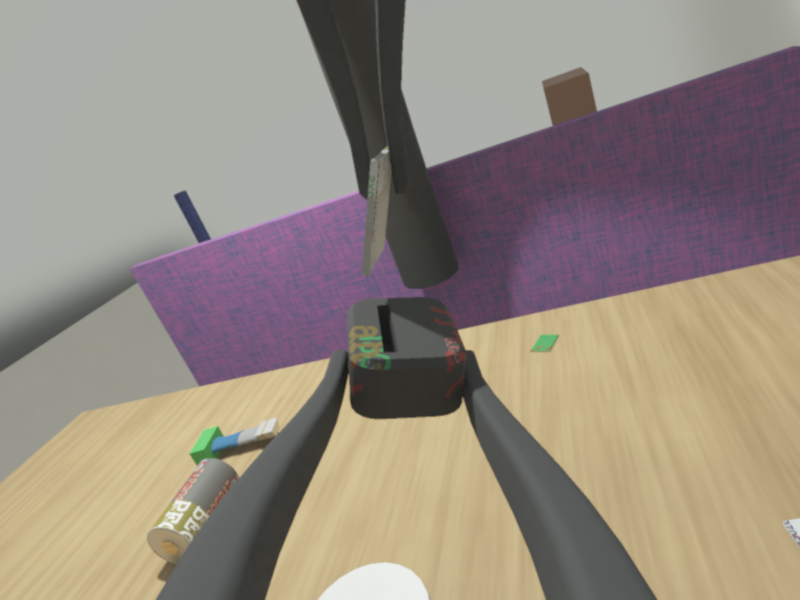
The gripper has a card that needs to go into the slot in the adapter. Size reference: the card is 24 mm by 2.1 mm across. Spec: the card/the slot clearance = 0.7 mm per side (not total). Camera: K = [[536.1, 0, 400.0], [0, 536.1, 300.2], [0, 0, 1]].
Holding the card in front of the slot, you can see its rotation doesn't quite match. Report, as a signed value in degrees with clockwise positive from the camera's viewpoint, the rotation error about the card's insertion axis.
+14.5 degrees
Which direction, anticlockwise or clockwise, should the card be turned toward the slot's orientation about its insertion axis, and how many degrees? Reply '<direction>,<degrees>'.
anticlockwise,14.5
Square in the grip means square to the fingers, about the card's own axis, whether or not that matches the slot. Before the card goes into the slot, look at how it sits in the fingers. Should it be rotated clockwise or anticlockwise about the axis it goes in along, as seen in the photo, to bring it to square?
It should be rotated anticlockwise.
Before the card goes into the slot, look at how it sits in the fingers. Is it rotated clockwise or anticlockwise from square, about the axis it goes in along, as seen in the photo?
It's rotated clockwise from square.
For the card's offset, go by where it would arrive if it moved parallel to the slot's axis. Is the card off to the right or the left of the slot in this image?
The left
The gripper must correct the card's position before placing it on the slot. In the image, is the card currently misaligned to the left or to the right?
To the left
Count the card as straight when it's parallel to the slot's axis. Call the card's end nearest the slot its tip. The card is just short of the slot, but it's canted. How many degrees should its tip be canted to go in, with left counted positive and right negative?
-5.0°
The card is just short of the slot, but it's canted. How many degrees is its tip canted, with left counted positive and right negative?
+5.0°
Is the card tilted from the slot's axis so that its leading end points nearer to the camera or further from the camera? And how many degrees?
0.2° nearer
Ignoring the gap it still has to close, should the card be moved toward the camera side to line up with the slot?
Yes
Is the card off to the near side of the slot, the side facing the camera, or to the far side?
far
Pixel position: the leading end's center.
(373, 260)
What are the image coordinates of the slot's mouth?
(386, 326)
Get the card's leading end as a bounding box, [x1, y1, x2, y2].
[361, 247, 383, 275]
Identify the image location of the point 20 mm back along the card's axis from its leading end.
(379, 195)
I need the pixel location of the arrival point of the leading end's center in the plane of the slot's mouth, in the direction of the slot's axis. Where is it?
(373, 280)
